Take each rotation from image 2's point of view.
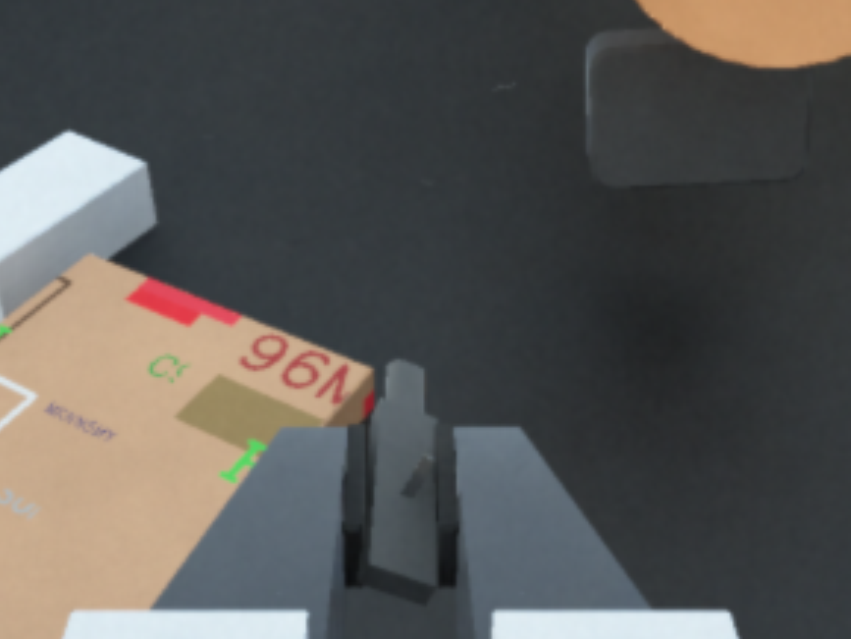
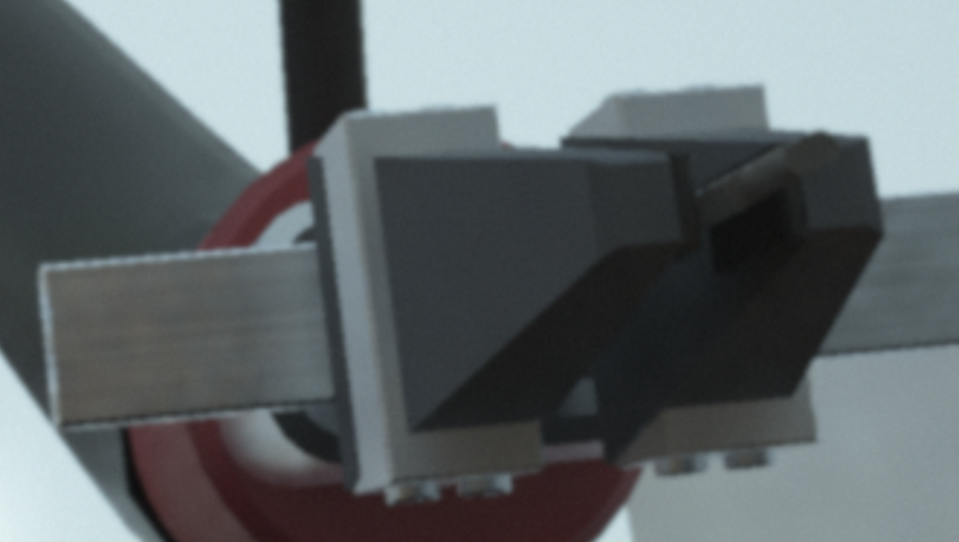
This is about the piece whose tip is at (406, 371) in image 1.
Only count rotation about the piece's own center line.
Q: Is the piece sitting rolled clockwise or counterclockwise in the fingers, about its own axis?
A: counterclockwise
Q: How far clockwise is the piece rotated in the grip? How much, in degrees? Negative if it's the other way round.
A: -23.9
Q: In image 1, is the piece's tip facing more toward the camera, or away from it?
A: away
